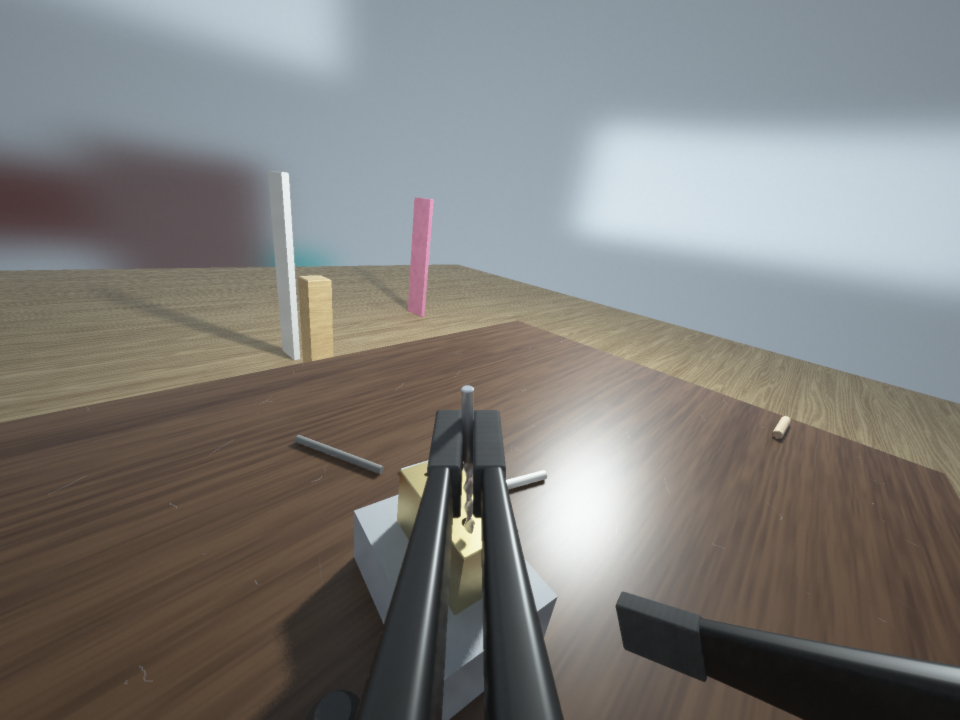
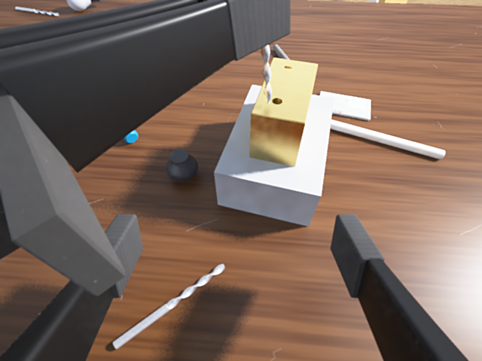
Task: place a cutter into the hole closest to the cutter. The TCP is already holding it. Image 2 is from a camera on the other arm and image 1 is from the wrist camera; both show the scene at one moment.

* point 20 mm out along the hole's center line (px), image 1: x=475, y=480
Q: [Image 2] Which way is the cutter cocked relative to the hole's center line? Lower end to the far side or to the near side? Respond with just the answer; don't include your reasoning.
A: near side
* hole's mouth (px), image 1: x=468, y=522
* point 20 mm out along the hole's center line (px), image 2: x=282, y=61
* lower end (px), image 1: x=468, y=530
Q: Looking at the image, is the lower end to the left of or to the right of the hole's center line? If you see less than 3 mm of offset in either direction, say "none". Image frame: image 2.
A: left
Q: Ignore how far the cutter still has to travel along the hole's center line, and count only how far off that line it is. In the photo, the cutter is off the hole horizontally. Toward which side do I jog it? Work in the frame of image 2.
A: The right side
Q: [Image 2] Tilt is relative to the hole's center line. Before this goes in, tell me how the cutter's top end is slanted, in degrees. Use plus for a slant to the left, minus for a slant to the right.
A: +7.8°
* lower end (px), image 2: x=268, y=101
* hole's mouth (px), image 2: x=277, y=101
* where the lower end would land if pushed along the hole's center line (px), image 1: x=467, y=535
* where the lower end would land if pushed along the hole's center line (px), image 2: x=267, y=106
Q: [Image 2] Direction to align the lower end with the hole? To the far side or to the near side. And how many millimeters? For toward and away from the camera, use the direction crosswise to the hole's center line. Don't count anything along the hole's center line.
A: far side, 4.3 mm
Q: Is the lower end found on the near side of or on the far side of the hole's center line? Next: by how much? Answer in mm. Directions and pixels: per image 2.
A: near side, 4.3 mm
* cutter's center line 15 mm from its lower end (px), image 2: x=266, y=70
